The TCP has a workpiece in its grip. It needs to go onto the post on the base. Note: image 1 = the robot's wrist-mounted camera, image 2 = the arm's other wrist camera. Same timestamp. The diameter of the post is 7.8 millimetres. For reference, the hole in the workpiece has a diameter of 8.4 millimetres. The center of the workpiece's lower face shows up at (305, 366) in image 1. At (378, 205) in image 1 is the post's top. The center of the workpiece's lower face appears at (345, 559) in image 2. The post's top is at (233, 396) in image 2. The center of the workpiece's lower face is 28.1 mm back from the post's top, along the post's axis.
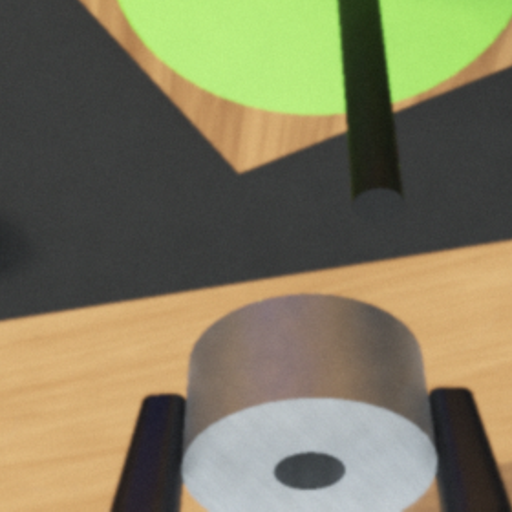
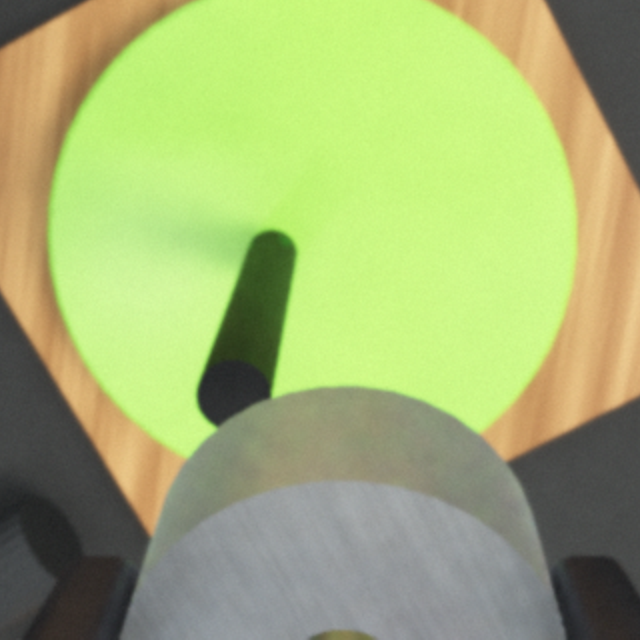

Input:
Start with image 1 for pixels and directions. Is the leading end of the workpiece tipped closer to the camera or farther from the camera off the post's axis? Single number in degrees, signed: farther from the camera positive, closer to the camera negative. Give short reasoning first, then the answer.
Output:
If it were straight, the workpiece would be seen about 59° from end-on
It's seen about 55° from end-on
Its tail end leans 59 - 55 = 4° closer to the camera, so its leading end points farther from the camera
Answer: 4

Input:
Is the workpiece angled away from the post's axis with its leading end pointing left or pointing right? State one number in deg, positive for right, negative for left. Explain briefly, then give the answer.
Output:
Leading end at (305, 366)
10 mm back along its center line: (308, 437)
If it were straight, that would be at (307, 440)
The difference has a component of 1.0 px right
At about 8.34 px/mm, that's 1.0 / 8.34 = 0.1 mm
Its tail end leans asin(0.1 / 10) = 1° that way, so its leading end points left
Answer: -1

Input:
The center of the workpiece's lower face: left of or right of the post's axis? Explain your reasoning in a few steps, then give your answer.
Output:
Leading end at (305, 366), post at (378, 205)
Gap along the axis ≈ 28.1 mm
Pushed straight on, it lands at (300, 196)
Its miss has a component of 76.9 px left
Scale that way ≈ 6.8 px/mm
Offset = 76.9 / 6.8 = 11.3 mm
Answer: left

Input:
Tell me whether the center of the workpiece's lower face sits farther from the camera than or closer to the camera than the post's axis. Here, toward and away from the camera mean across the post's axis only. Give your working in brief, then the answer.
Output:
Image 1: leading end at (305, 366), post at (378, 205)
Image 2: leading end at (345, 559), post at (233, 396)
Let g be the gap along the axis, d the offset away from image 1's camera, and s the offset to the right in image 1
s ≈ -11.3 mm
In image 1 it looks 19.4 mm out along the axis: 0.77 g + 0.63 d + 0.03 s = 19.4
In image 2 it looks 9.9 mm out along the axis: 0.37 g - 0.88 d + 0.29 s = 9.9
Solving: g = 28.2 mm, d = -3.1 mm
Answer: closer
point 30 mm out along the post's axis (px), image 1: (396, 388)
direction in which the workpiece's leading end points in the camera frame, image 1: [-0.03, -0.65, 0.76]
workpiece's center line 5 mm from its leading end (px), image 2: (344, 598)
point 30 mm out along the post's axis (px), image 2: (194, 540)
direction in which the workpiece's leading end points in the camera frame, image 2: [0.01, -0.25, 0.97]
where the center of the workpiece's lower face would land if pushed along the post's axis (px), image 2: (346, 420)
